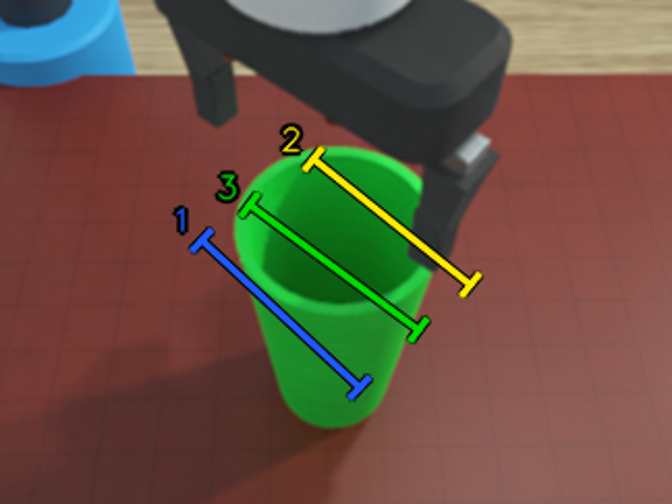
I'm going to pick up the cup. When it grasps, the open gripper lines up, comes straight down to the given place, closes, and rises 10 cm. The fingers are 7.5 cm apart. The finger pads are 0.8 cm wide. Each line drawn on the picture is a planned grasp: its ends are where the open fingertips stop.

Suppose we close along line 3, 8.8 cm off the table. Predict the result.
It's held firmly, and lifts cleanly.
